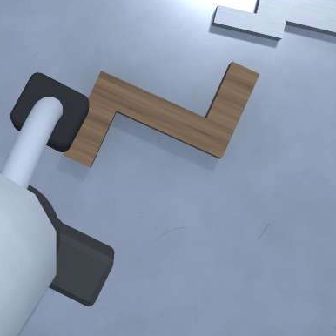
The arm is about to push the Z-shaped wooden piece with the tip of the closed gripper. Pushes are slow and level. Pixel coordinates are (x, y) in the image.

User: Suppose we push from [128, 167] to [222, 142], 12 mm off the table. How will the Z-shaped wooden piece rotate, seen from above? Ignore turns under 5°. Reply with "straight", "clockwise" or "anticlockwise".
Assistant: anticlockwise
